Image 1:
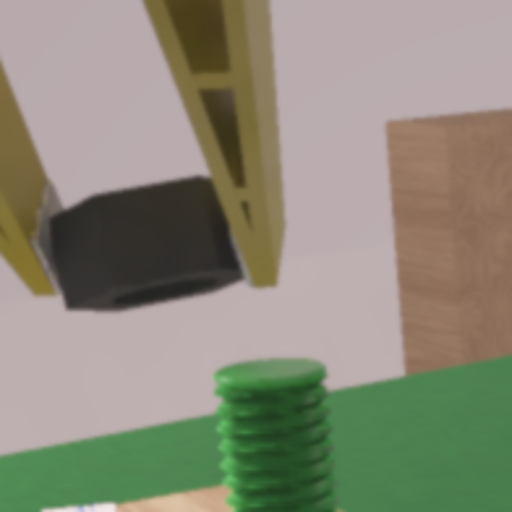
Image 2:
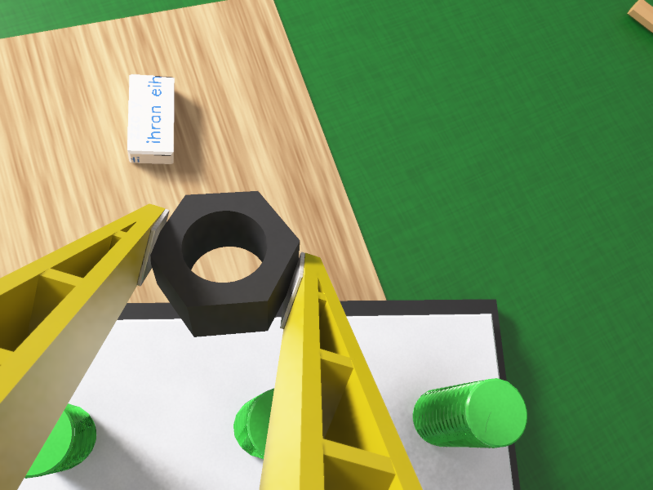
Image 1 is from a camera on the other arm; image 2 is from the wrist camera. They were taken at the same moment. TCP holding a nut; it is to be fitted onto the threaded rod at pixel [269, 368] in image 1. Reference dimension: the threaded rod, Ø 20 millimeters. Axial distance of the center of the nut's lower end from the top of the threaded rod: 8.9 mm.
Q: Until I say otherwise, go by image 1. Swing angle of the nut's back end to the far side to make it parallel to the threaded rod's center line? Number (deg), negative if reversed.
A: -16
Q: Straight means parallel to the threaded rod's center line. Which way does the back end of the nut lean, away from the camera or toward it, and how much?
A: Away from the camera, 16 degrees.
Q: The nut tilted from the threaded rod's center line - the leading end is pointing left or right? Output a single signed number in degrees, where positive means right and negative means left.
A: +7
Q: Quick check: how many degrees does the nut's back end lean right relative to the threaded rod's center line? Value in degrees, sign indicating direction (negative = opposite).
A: -7
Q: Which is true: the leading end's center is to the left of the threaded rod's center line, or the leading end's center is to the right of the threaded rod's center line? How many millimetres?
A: left, 16.4 mm
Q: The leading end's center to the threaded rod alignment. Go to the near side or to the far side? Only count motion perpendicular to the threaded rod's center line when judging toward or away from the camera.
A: near side
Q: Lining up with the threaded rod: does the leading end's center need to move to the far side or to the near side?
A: near side
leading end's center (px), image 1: (166, 291)
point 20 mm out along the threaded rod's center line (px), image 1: (257, 250)
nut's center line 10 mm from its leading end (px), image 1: (154, 238)
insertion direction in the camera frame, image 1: [0.05, 0.96, 0.29]
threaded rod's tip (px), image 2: (283, 423)
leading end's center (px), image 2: (228, 279)
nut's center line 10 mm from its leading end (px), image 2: (226, 260)
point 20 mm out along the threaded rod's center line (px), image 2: (295, 421)
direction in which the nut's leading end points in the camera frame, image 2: [-0.07, 0.53, 0.84]
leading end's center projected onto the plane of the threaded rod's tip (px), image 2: (226, 286)
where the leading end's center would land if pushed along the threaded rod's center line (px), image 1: (172, 338)
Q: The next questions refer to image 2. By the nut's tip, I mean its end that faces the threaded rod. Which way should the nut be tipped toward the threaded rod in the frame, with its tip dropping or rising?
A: rising
